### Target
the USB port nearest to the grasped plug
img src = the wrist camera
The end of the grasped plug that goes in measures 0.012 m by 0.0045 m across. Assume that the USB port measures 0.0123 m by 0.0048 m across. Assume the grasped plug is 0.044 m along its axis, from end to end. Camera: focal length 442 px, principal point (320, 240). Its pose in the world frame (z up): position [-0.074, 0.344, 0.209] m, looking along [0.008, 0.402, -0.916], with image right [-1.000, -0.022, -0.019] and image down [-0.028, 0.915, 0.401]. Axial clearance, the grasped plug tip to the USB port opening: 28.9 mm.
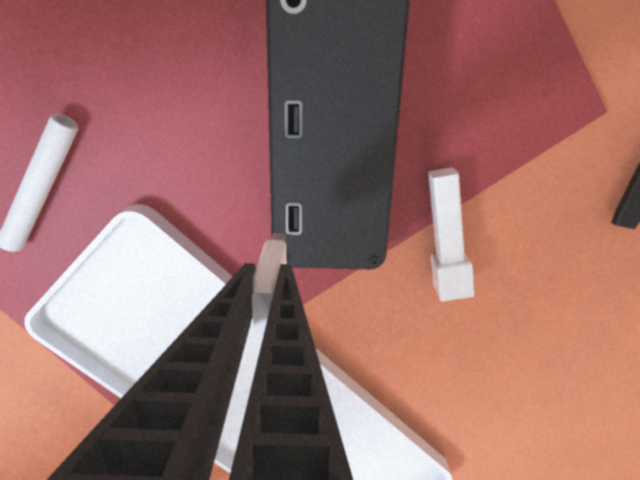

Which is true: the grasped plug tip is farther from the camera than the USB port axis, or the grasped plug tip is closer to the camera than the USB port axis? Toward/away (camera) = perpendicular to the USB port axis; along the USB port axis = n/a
farther

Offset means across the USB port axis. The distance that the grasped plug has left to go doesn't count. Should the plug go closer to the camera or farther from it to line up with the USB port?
Closer

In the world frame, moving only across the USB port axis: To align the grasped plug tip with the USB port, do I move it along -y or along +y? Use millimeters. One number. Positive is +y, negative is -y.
-0.5

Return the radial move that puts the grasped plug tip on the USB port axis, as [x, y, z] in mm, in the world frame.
[-3.2, -0.5, 0.0]

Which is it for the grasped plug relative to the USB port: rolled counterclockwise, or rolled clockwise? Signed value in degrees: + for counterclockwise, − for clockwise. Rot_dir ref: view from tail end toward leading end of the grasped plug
0.0

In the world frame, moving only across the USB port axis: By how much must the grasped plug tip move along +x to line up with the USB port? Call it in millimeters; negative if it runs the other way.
-3.2
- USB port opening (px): (293, 219)
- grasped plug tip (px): (279, 248)
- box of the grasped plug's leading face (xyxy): [272, 232, 285, 262]
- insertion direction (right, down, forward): [0.02, -0.40, 0.92]
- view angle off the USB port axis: 21.4°
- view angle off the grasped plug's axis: 25.5°
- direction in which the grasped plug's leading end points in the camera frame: [0.02, -0.40, 0.92]
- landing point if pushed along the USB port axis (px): (286, 219)
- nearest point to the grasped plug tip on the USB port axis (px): (288, 247)
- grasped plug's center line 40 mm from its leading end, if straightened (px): (264, 306)
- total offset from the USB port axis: 3.2 mm
